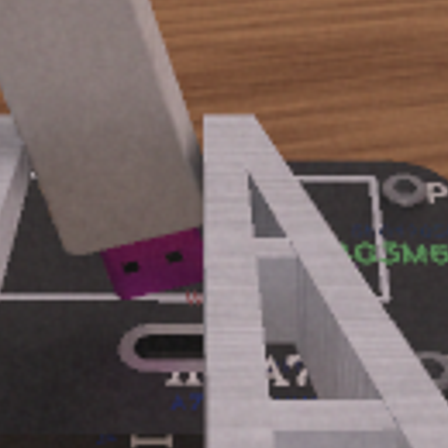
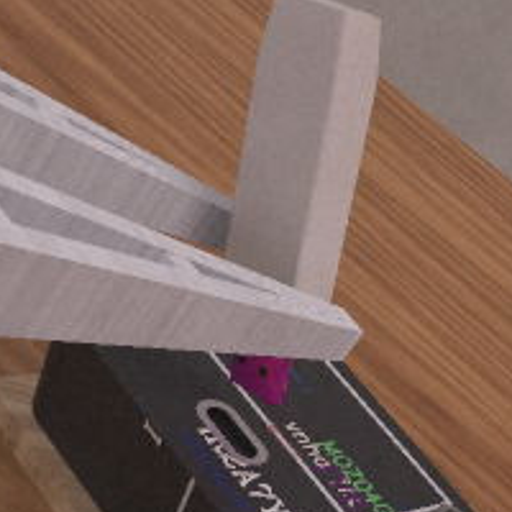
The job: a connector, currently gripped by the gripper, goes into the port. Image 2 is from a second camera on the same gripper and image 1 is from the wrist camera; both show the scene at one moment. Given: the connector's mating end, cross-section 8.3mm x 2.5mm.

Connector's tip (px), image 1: [164, 282]
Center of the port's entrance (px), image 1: [186, 347]
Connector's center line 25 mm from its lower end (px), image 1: [72, 35]
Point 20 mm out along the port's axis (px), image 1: [189, 148]
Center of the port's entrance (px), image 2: [231, 432]
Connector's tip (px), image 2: [255, 391]
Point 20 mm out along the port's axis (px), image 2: [294, 289]
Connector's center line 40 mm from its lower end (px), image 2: [326, 20]
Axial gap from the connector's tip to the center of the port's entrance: 4.0 mm
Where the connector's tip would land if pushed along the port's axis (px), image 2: [244, 417]
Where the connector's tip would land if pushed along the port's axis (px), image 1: [164, 320]
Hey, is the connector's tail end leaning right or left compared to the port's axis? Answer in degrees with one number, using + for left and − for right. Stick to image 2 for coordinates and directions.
11.9
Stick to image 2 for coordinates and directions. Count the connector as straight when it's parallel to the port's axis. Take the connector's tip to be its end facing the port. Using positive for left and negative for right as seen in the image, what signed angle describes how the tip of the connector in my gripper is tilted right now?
-11.9°
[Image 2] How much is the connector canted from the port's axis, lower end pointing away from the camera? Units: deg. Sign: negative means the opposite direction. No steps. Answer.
-11.9
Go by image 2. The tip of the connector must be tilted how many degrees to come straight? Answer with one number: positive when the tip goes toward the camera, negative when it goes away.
-11.9°
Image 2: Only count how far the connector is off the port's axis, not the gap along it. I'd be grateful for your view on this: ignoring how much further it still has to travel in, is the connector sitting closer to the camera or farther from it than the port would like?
farther
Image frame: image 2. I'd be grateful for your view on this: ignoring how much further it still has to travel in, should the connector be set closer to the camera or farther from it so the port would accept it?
closer
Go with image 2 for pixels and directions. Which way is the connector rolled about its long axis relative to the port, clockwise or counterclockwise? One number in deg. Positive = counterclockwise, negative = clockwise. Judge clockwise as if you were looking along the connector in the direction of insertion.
1.2
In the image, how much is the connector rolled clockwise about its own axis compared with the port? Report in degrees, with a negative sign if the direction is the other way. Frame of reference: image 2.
-1.2
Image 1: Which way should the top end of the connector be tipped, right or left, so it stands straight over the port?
It should be tipped right.
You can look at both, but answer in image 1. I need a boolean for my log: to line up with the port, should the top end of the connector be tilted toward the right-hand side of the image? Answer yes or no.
yes
